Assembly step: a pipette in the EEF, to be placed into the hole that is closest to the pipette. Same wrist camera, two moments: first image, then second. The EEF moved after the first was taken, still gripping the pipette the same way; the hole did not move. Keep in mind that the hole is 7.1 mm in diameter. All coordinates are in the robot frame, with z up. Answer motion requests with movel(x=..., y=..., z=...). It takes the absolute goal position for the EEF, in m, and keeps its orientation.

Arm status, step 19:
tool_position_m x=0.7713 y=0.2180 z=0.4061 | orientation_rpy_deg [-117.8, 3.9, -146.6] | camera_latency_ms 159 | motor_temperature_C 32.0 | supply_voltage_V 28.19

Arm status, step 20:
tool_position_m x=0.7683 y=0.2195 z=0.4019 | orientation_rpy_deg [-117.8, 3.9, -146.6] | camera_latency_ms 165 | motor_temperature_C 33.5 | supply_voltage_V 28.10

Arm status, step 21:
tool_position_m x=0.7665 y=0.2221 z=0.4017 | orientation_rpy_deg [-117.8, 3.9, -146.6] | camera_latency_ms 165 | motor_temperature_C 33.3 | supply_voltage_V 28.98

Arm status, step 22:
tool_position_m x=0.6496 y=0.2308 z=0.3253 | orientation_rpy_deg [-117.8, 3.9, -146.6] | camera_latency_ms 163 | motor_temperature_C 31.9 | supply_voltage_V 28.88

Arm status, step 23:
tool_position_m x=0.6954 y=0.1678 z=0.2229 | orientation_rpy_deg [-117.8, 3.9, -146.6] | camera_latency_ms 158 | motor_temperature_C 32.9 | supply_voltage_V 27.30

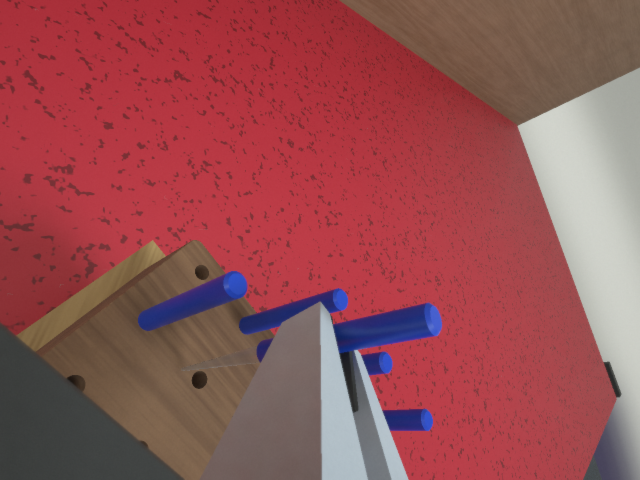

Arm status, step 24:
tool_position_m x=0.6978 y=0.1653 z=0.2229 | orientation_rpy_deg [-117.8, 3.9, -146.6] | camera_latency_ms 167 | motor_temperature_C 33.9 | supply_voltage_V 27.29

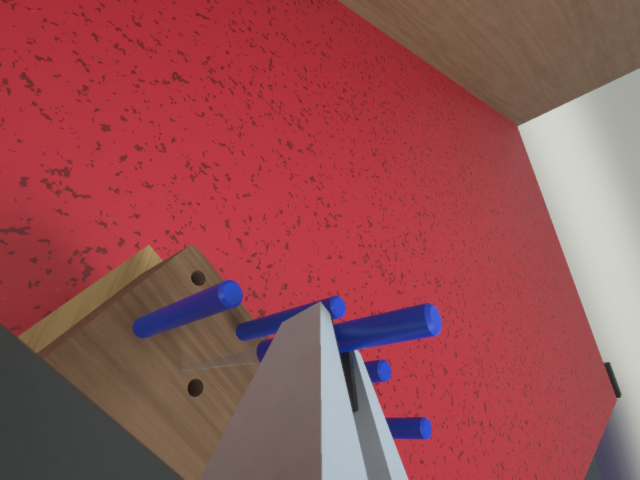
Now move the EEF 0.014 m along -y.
movel(x=0.6978, y=0.1513, z=0.2229)
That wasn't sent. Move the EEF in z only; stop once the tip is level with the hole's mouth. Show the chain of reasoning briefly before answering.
Now at x=0.6978 y=0.1653 z=0.2229
Move by x=0.0000 y=0.0000 z=-0.0002
x: 0.6978 + 0.0000 = 0.6978
y: 0.1653 + 0.0000 = 0.1653
z: 0.2229 - 0.0002 = 0.2227
=> movel(x=0.6978, y=0.1653, z=0.2227)
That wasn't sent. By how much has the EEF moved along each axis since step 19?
x=-0.0735 y=-0.0527 z=-0.1832
